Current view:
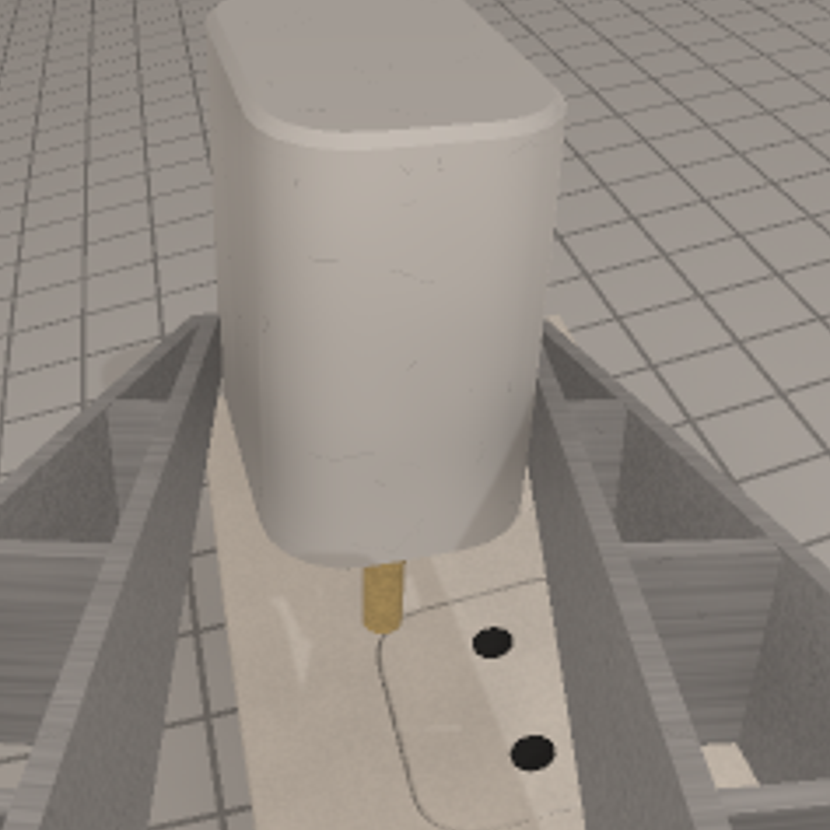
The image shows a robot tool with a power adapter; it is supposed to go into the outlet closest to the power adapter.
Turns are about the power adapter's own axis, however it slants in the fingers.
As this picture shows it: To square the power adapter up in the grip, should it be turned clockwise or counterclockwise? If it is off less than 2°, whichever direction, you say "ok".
clockwise
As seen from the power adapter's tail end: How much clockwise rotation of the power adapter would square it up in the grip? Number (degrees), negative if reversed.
15
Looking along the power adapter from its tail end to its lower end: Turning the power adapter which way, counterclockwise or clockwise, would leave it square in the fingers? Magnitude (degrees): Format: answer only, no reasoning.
clockwise, 15°
